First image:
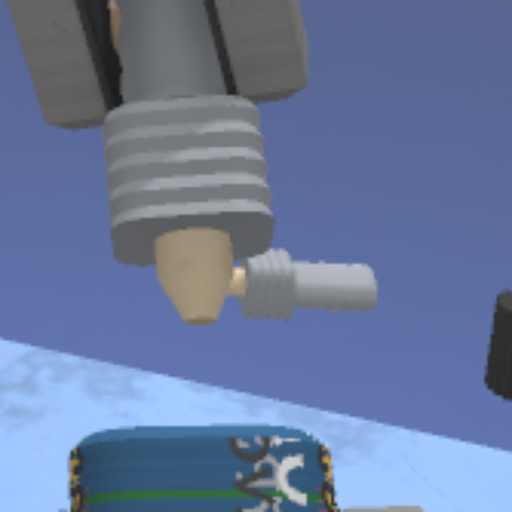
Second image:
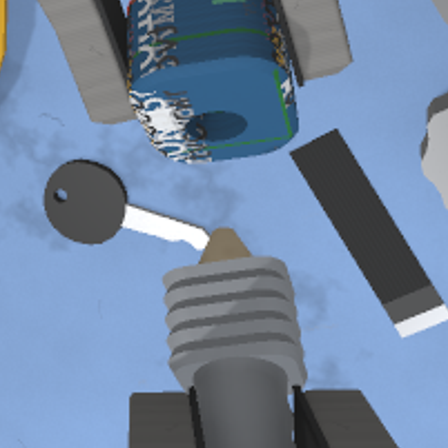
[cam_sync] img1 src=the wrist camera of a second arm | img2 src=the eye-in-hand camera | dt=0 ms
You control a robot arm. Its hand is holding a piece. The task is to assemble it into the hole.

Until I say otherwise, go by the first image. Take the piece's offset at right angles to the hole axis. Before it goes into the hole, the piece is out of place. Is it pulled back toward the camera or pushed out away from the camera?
Pushed out
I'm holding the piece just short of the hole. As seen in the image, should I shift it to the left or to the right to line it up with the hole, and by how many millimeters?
To the left, 0.9 mm
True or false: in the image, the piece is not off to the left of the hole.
True
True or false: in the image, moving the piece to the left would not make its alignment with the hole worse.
True
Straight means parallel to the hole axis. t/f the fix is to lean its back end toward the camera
false
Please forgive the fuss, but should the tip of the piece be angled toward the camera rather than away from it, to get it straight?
Yes
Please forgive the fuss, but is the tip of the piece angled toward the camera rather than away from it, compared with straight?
No
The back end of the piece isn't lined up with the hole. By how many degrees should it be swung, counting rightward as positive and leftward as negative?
+2°
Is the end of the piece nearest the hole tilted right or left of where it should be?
right
